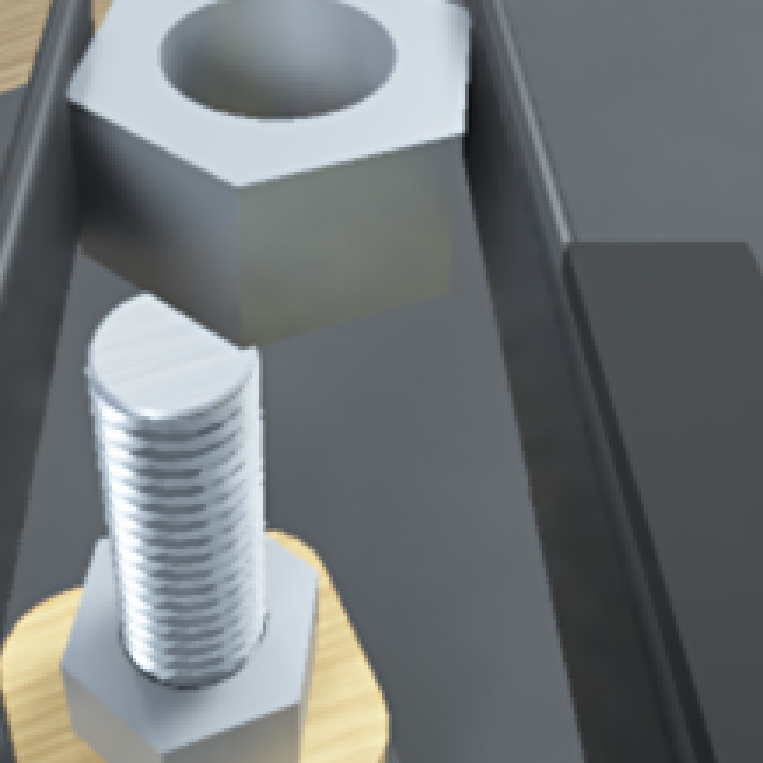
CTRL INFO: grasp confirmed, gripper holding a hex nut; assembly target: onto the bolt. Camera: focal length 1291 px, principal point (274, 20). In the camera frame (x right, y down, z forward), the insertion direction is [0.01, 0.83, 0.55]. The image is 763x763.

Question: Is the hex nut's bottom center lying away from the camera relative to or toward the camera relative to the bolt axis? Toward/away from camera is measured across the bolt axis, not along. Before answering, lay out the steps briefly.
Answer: Bottom at (278, 206), bolt at (171, 347)
Gap along the axis ≈ 38.9 mm
Pushed straight on, it lands at (281, 438)
Its miss has a component of 97.5 px toward the camera
Scale that way ≈ 5.98 px/mm
Offset = 97.5 / 5.98 = 16.3 mm
=> toward

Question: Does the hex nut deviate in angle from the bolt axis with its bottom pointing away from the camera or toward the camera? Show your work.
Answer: If it were straight, the hex nut would be seen about 48° from end-on
It's seen about 50° from end-on
Its top leans 50 - 48 = 2° away from the camera, so its bottom points toward the camera
=> toward

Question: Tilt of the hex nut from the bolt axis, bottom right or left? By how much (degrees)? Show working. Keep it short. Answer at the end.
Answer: Bottom at (278, 206)
20 mm back along its center line: (277, 54)
If it were straight, that would be at (276, 58)
The difference has a component of 1.6 px right
At about 9.79 px/mm, that's 1.6 / 9.79 = 0.2 mm
Its top leans asin(0.2 / 20) = 1° that way, so its bottom points left
=> 1° left
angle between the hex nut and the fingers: 90°
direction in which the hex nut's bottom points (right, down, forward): [0.00, 0.85, 0.52]
